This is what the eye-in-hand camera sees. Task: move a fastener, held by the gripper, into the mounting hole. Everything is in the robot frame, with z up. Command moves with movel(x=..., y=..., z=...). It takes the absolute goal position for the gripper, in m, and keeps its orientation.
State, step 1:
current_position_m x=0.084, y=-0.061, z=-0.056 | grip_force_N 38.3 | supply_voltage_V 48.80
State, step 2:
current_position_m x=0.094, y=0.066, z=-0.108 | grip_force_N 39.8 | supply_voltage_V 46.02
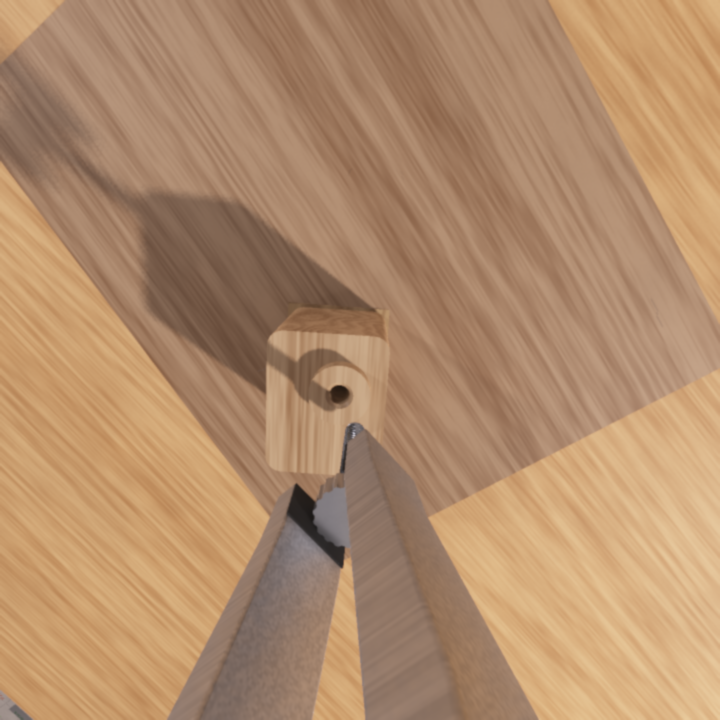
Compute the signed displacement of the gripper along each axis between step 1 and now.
x=0.010, y=0.127, z=-0.052
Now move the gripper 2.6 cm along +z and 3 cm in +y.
movel(x=0.094, y=0.096, z=-0.082)
